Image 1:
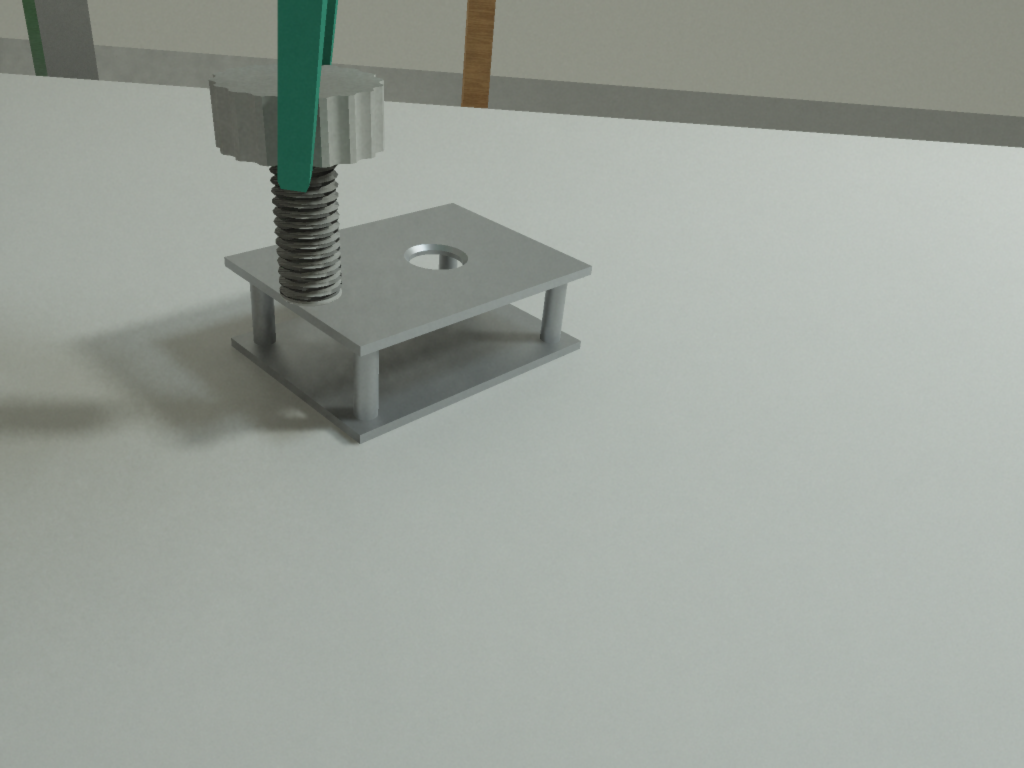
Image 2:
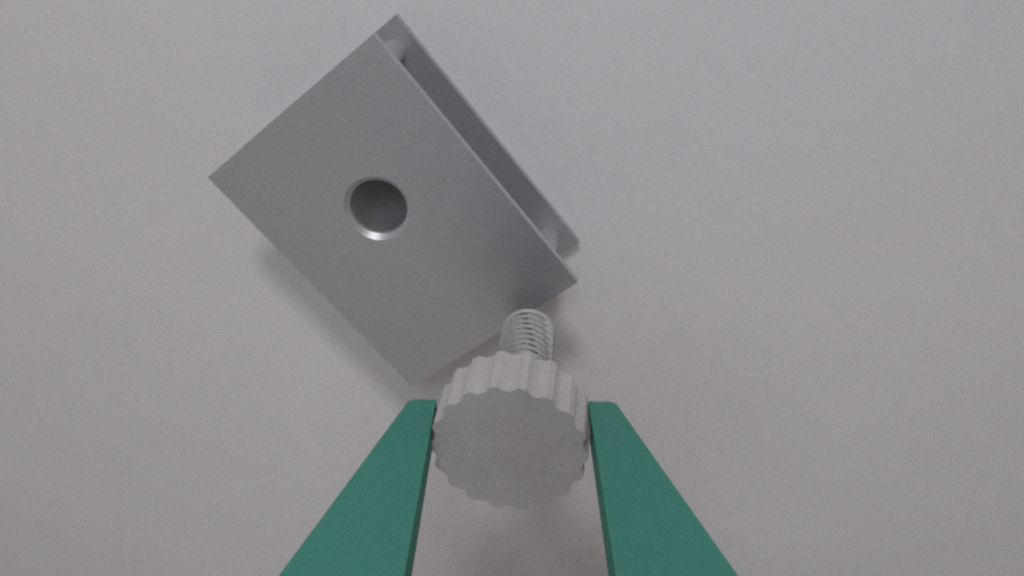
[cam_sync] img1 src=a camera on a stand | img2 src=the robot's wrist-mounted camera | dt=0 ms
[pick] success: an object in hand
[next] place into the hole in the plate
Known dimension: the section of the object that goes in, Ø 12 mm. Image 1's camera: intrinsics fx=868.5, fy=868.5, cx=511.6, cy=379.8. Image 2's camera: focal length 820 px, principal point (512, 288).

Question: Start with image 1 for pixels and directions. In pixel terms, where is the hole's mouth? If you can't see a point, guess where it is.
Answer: (436, 256)

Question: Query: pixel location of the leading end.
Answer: (311, 294)

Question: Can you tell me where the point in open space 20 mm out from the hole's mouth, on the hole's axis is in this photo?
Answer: (440, 172)

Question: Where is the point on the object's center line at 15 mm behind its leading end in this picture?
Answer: (306, 219)

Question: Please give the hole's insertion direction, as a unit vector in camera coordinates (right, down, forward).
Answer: [-0.09, 0.85, 0.51]

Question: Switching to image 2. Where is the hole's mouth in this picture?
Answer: (377, 208)

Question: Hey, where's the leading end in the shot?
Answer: (529, 330)

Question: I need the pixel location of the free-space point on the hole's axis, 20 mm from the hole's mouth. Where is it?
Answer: (353, 249)

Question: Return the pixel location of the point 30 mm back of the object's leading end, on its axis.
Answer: (514, 416)

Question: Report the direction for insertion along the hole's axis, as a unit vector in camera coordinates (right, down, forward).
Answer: [0.09, -0.48, 0.87]

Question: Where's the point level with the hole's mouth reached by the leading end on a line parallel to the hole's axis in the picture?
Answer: (530, 317)

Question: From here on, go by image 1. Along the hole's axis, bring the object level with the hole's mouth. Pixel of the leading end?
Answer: (312, 319)

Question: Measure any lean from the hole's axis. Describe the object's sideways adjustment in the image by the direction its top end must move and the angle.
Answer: Right, 2°

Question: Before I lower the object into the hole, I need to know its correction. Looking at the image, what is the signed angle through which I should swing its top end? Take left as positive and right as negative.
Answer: -2°

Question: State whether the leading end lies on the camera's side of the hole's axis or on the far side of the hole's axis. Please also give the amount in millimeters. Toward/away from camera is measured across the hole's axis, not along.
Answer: Camera's side, 33.2 mm

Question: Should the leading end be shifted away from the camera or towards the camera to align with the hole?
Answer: Away

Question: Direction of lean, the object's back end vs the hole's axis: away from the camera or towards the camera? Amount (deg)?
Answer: Away, 1°

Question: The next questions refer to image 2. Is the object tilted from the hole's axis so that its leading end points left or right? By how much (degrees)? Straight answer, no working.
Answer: Right, 1°
